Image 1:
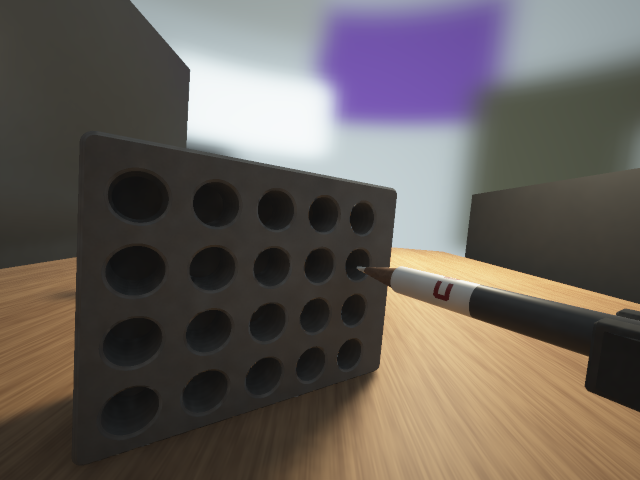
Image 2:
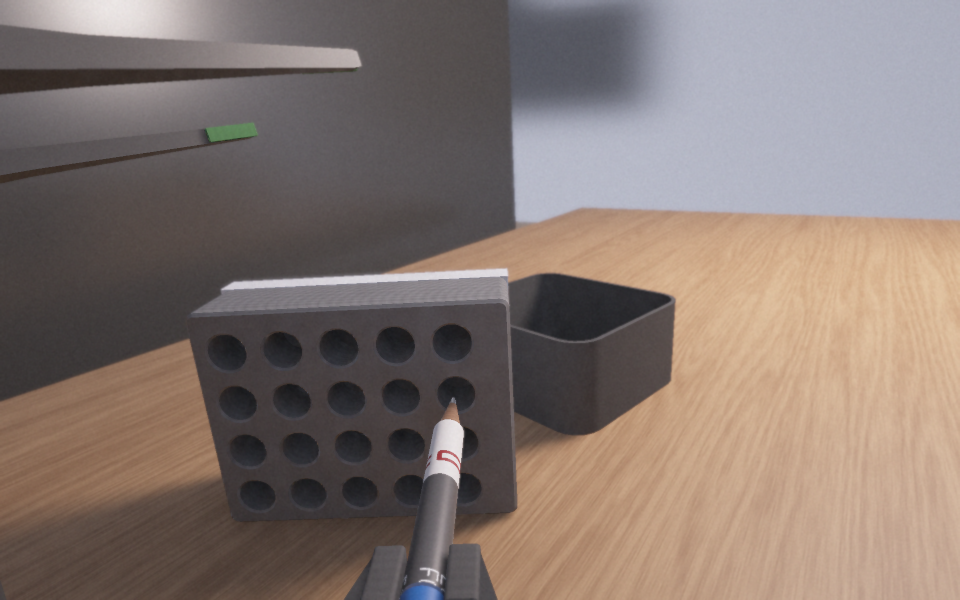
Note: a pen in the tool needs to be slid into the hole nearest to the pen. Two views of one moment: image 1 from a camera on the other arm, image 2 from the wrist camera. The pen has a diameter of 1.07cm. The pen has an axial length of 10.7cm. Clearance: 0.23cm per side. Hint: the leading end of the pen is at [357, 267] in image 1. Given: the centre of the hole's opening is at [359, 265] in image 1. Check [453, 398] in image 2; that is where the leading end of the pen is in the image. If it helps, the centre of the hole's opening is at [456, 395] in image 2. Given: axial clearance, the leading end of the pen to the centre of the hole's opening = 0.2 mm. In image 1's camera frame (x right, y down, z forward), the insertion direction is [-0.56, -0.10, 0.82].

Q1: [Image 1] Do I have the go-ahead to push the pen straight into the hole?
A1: Yes. It's lined up and straight, so push it straight in.
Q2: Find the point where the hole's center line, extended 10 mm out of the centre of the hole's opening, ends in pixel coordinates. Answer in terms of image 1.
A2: [374, 269]
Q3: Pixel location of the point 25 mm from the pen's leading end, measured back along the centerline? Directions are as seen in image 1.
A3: [398, 279]
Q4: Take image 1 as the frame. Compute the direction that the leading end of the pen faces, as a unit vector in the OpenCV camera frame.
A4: [-0.55, -0.10, 0.83]
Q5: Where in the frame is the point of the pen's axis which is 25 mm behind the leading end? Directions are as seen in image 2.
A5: [448, 432]
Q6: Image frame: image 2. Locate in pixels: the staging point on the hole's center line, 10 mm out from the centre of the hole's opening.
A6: [454, 407]
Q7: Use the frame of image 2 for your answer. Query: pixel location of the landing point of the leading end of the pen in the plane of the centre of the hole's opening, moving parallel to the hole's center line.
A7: [453, 398]
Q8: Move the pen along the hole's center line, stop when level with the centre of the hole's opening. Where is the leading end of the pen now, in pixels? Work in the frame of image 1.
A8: [357, 267]
